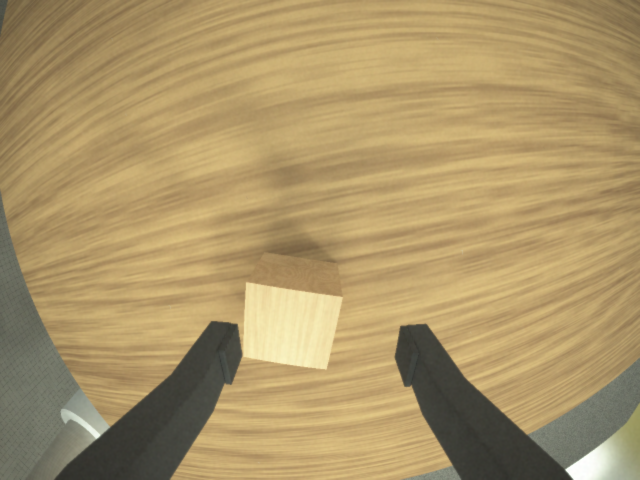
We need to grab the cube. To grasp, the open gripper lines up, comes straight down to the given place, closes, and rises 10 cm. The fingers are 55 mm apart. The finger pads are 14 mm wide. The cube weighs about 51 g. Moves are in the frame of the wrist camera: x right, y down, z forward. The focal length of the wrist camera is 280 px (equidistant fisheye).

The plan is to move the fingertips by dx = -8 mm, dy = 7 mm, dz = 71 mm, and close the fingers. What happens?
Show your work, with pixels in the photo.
Open fingertips: (260, 309) and (352, 311)
Their height above the table: 11 mm
Way in: a finger hits the cube at (247, 350).
Answer: A finger hits the cube on the way in.

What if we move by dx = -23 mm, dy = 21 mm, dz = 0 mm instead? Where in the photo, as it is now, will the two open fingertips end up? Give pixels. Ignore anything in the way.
(191, 383) and (332, 395)

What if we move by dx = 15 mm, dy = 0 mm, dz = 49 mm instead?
(295, 307) and (400, 307)
